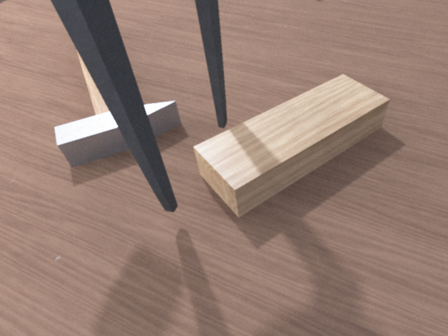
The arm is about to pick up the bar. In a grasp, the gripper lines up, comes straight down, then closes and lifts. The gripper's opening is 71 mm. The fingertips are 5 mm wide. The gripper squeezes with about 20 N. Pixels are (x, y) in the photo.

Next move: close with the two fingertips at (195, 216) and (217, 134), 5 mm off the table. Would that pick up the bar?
No
